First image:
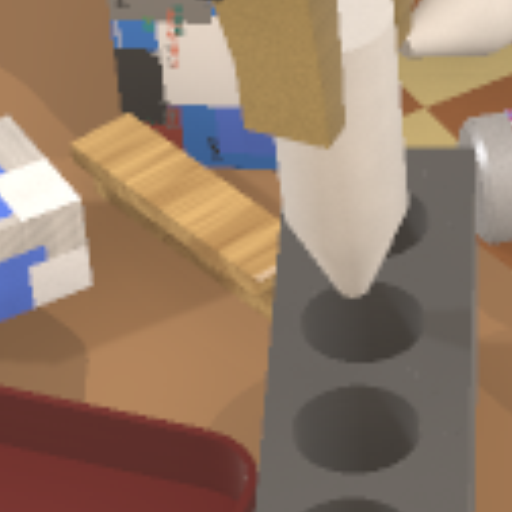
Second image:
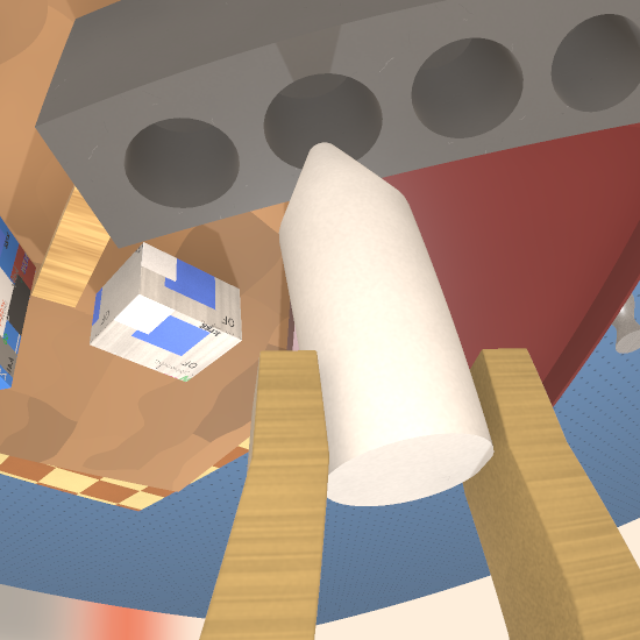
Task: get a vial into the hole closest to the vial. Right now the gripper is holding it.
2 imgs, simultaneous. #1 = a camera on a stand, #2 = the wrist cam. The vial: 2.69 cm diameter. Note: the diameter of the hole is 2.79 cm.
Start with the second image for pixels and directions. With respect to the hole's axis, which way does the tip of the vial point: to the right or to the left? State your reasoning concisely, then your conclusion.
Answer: Tip at [323, 154]
50 mm back along its center line: [375, 336]
If it were straight, that would be at [361, 335]
The difference has a component of 14.0 px to the right
At about 5.81 px/mm, that's 14.0 / 5.81 = 2.4 mm
Its back end leans asin(2.4 / 50) = 3° that way, so its tip points to the left
Answer: left
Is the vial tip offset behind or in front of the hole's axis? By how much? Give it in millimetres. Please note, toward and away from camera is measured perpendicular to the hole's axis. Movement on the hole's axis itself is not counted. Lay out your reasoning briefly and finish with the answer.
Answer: The second image: tip at [323, 154], hole at [323, 125]
The first image: tip at [353, 287], hole at [362, 321]
Let g be the gap along the axis, d the offset away from the second image's camera, and s the offset to the right in the second image
s ≈ -1.8 mm
In the second image it looks 6.4 mm out along the axis: 0.58 g + 0.81 d + 0.01 s = 6.4
In the first image it looks -1.7 mm across the axis (right is positive): -0.99 d - 0.11 s = -1.7
Solving: g = 8.4 mm, d = 1.9 mm
Answer: 1.9 mm behind
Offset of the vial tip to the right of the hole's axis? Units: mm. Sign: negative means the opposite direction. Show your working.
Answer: Tip at [323, 154], hole at [323, 125]
Gap along the axis ≈ 8.4 mm
Pushed straight in, it lands at [317, 133]
Its miss has a component of 7.6 px to the left
Scale that way ≈ 4.27 px/mm
Offset = 7.6 / 4.27 = 1.8 mm
Answer: -1.8
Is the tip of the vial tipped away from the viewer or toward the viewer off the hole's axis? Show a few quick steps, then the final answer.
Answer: If it were straight, the vial would be seen about 38° from end-on
It's seen about 40° from end-on
Its back end leans 40 - 38 = 2° away from the viewer, so its tip points toward the viewer
Answer: toward
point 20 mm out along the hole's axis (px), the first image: [359, 251]
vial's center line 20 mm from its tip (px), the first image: [346, 218]
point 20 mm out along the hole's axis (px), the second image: [337, 179]
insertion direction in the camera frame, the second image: [-0.01, -0.80, 0.59]
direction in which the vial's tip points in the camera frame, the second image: [-0.06, -0.81, 0.58]
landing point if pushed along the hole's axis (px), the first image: [354, 315]
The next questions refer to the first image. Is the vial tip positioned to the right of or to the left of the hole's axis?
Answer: left
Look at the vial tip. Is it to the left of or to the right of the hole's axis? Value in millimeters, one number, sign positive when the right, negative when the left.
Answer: -1.7
